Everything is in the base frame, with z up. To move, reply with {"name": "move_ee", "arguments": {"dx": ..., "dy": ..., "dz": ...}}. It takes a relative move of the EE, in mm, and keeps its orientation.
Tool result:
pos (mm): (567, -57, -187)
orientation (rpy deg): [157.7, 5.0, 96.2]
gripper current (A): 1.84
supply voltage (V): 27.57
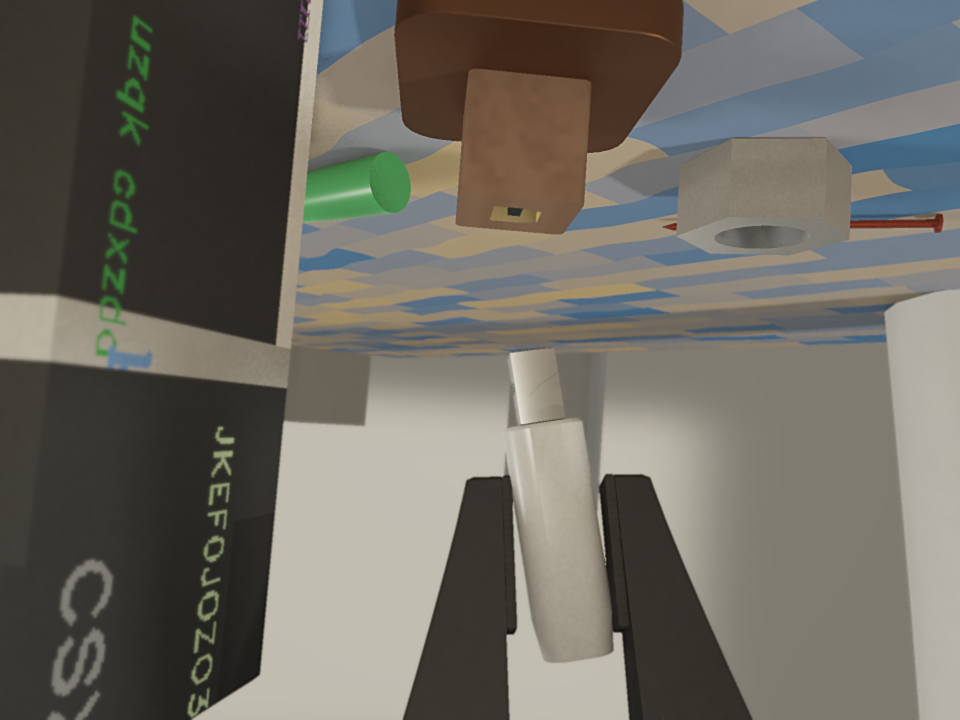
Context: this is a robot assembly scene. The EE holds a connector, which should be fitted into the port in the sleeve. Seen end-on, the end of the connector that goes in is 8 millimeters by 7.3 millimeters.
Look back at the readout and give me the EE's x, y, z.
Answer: (567, -57, -187)
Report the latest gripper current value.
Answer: 1.84 A
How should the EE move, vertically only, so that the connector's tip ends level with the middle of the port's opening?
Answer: {"name": "move_ee", "arguments": {"dx": 0, "dy": 0, "dz": -23}}
